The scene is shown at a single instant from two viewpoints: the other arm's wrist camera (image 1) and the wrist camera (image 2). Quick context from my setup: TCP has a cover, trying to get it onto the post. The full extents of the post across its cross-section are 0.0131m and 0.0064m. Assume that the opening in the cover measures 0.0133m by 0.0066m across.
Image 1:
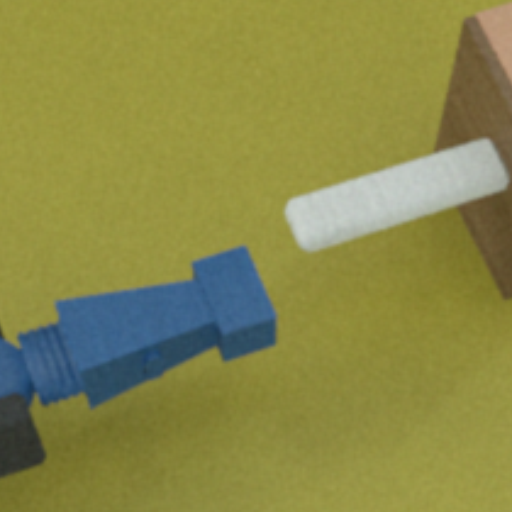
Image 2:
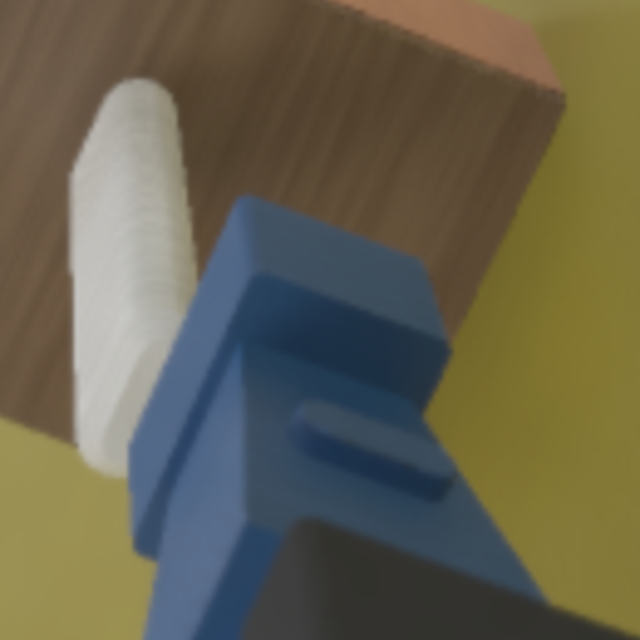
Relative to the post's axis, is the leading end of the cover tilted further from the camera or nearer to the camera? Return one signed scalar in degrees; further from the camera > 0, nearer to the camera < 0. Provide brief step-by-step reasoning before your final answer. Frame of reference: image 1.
If it were straight, the cover would be seen about 79° from end-on
It's seen about 79° from end-on
Its tail end leans 79 - 79 = 0°
Answer: 0
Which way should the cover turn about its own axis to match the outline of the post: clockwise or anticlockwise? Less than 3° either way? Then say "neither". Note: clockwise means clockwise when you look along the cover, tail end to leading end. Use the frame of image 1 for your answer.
neither
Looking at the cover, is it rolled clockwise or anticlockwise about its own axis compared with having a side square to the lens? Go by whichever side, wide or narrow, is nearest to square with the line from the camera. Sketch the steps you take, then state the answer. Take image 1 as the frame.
Across its leading end, its midline runs from (245, 259) to (277, 332)
Square to the camera, that would run from (247, 251) to (274, 338)
So it's rolled about 30° anticlockwise
Answer: anticlockwise
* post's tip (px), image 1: (293, 228)
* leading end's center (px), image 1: (261, 295)
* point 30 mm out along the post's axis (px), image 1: (166, 269)
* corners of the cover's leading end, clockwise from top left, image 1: (245, 242), (277, 316), (276, 346), (245, 275)
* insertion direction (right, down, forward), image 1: [0.93, -0.34, 0.15]
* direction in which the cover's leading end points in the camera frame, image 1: [0.93, -0.33, 0.15]
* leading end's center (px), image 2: (275, 359)
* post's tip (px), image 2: (142, 404)
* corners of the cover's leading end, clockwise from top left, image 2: (240, 189), (430, 261), (309, 525), (122, 456)
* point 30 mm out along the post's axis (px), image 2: (159, 626)
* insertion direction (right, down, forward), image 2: [0.00, -0.22, 0.98]
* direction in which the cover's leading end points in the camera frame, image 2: [0.00, -0.23, 0.97]
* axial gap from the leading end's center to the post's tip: 12.0 mm
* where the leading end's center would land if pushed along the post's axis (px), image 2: (261, 285)
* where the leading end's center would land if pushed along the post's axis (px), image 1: (311, 279)
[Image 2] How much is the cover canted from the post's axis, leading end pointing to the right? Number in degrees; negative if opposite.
0
